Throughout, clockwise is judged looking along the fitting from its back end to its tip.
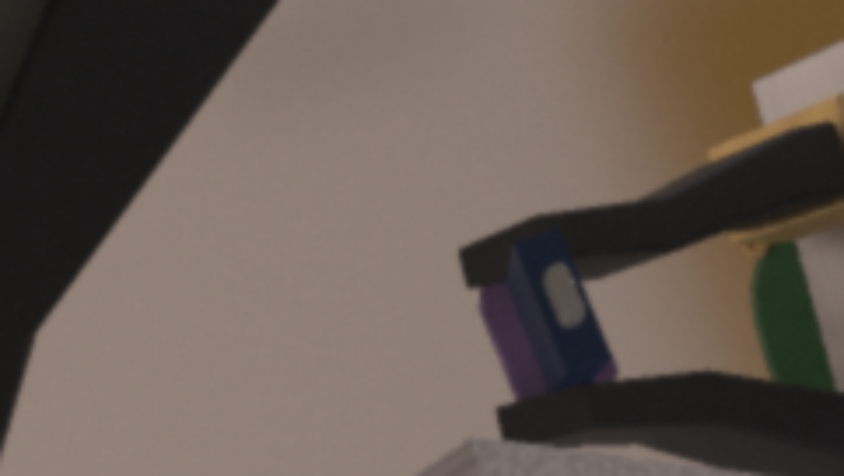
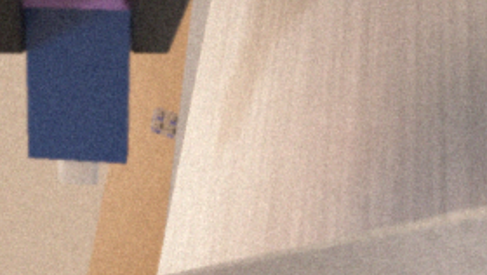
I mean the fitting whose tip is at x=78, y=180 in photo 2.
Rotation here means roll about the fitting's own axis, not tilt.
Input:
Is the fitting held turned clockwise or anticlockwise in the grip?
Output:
clockwise
